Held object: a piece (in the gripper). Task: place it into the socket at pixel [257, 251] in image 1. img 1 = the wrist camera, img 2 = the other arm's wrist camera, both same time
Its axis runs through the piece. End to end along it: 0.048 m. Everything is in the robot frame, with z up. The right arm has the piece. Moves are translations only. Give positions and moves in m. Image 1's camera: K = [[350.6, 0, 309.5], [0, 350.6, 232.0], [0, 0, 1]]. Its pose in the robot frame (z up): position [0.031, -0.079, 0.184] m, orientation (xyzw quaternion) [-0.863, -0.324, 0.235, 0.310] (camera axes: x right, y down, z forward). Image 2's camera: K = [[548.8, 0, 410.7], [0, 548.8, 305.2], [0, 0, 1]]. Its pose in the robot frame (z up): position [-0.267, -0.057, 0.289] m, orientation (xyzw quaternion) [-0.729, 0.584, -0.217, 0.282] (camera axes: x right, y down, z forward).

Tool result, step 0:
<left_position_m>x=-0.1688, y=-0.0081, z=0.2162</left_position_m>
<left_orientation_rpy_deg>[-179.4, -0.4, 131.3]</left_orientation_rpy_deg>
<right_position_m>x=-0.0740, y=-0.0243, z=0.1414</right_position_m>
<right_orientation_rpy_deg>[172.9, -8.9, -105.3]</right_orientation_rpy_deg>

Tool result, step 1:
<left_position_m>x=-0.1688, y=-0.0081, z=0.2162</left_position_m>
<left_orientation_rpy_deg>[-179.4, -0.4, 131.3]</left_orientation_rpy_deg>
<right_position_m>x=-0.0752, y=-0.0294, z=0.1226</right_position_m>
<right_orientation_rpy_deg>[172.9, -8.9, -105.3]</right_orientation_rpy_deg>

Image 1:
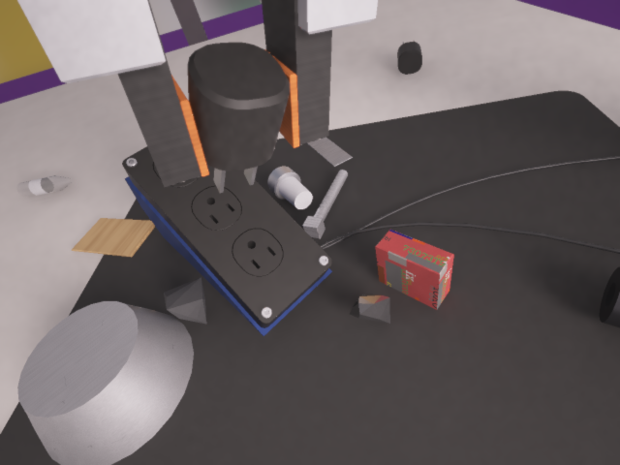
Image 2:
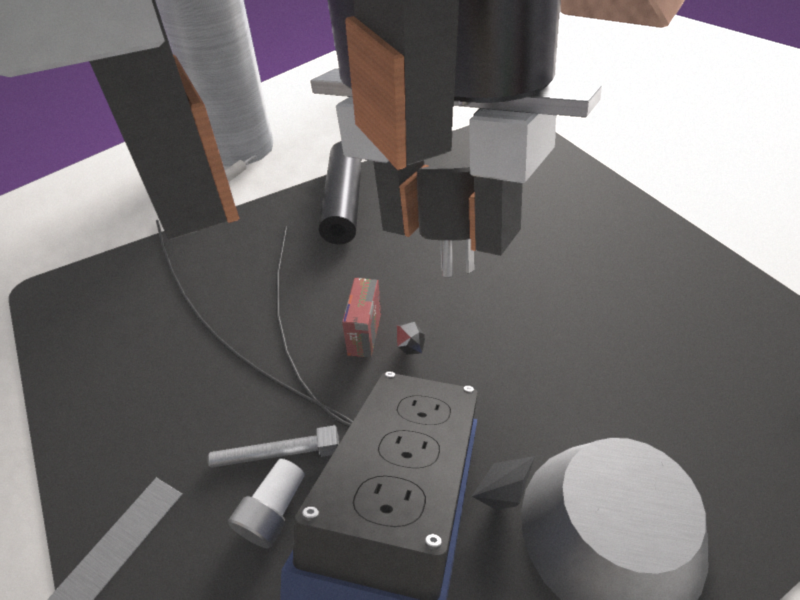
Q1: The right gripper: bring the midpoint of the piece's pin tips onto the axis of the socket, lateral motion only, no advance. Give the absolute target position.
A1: x=-0.0635, y=-0.0221, z=0.1157

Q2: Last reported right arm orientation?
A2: [172.9, -8.9, -105.3]
